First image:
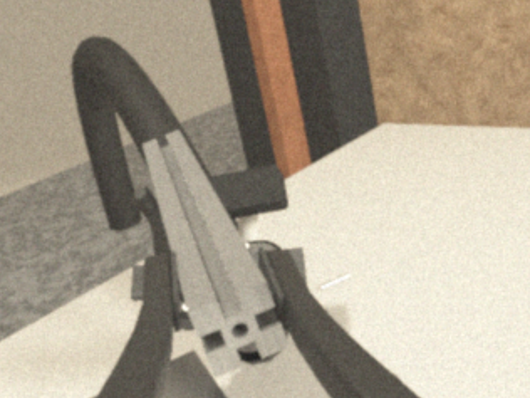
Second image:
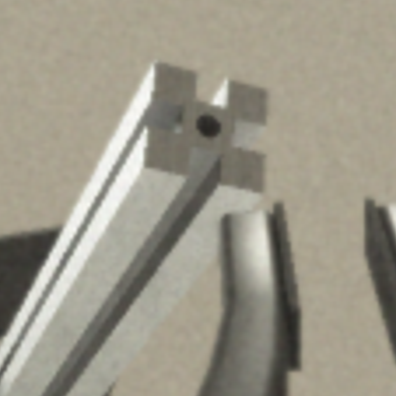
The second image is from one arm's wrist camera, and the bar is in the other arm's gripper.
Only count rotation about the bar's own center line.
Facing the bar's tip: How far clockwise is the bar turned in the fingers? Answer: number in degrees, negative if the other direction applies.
19
